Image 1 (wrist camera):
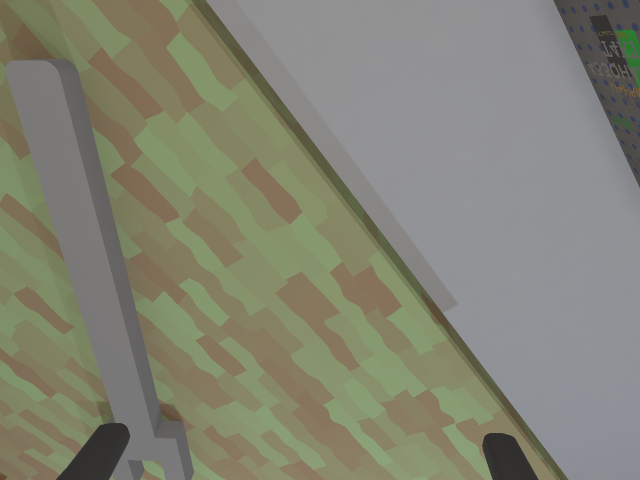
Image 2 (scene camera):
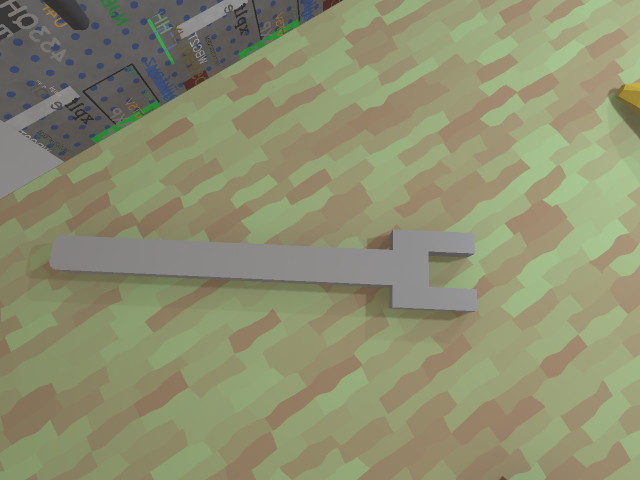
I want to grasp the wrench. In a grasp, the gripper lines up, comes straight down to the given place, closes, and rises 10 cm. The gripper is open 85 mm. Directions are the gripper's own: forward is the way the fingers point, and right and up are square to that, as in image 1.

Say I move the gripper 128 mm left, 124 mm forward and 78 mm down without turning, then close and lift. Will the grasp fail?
No
